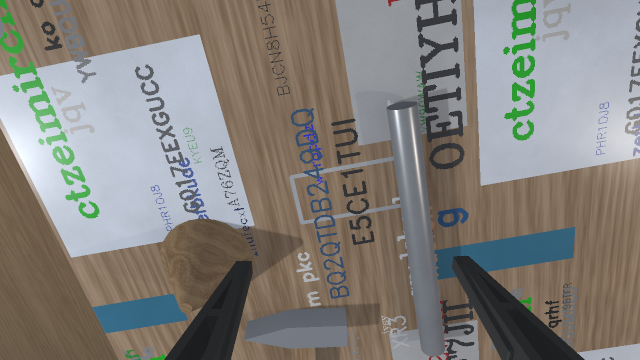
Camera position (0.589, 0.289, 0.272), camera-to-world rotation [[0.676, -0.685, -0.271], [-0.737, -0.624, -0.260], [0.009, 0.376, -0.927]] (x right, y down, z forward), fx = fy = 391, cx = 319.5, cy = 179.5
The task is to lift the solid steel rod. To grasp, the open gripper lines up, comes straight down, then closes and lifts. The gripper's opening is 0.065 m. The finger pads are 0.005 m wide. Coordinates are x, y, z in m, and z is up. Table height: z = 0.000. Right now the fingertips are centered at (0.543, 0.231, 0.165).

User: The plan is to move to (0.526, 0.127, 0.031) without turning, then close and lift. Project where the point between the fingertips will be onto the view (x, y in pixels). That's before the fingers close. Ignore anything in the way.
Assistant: (422, 254)

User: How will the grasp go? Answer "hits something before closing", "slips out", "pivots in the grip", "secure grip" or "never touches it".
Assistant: never touches it

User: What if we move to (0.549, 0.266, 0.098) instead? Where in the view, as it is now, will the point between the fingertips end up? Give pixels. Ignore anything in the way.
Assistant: (293, 128)

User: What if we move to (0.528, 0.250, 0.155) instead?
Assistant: (278, 244)

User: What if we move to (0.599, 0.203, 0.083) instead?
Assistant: (455, 131)

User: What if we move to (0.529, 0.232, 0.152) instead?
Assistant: (319, 266)

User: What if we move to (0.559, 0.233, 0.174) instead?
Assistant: (387, 242)

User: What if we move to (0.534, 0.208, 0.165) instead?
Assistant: (380, 318)

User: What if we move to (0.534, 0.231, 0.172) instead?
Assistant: (332, 296)

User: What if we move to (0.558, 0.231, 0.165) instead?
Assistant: (386, 233)
